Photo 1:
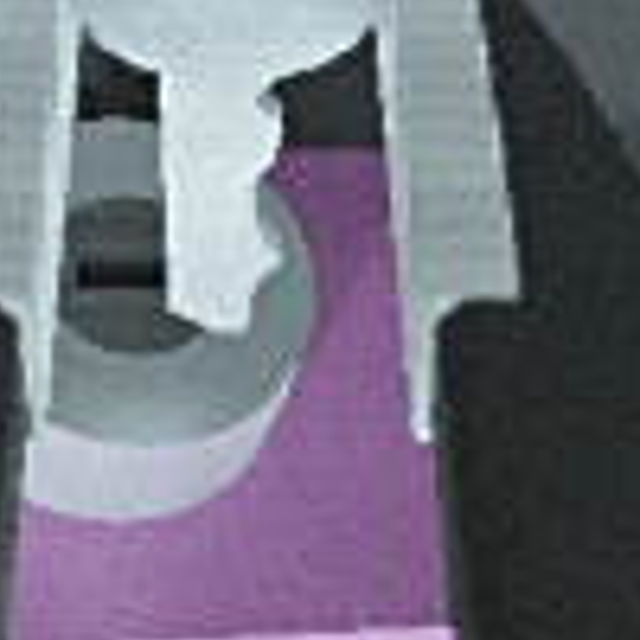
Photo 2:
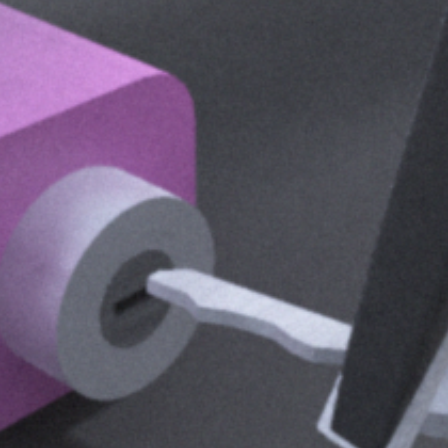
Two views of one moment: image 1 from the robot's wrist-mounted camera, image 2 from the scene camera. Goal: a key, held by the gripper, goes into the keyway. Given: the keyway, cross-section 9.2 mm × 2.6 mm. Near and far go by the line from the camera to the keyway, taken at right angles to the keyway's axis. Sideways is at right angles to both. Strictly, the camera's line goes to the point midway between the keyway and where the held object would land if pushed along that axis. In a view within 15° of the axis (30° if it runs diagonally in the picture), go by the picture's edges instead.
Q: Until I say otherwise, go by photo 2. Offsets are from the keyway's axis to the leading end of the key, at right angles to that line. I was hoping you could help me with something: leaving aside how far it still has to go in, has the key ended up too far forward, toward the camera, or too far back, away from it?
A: forward
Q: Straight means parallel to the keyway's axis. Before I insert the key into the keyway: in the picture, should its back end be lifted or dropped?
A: Dropped
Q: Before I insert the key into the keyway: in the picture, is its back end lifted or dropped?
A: Lifted
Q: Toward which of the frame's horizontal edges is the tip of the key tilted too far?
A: Toward the bottom edge
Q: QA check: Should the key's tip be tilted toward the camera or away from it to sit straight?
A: The tip should be tilted 8.6° away from the camera.
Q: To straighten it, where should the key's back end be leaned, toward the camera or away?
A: It should be leaned toward the camera.
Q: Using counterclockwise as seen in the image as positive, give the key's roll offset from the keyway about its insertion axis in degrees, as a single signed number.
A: -7.0
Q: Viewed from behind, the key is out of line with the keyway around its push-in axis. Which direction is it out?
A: Clockwise
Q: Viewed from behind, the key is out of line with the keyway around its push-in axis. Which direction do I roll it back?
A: Counterclockwise
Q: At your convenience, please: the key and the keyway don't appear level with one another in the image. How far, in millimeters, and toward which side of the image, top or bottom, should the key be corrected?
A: Toward the bottom, 3.0 mm
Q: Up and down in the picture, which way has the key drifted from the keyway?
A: Up
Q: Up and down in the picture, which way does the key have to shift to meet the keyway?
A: Down
